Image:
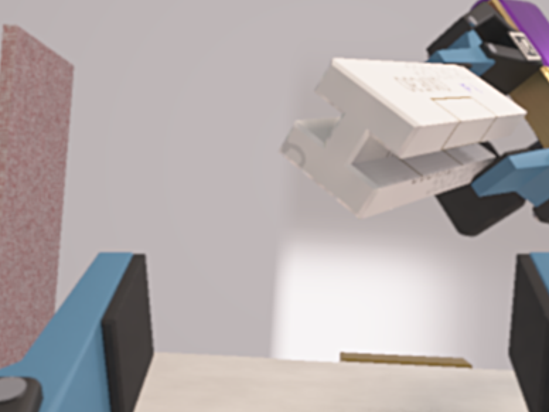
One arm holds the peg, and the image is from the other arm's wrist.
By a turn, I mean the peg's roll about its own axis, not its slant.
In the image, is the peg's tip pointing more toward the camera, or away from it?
toward

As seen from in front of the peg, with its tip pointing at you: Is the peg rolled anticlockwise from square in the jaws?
yes

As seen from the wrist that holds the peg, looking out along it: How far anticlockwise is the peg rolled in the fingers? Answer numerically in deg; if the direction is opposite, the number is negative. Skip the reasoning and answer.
-19.0
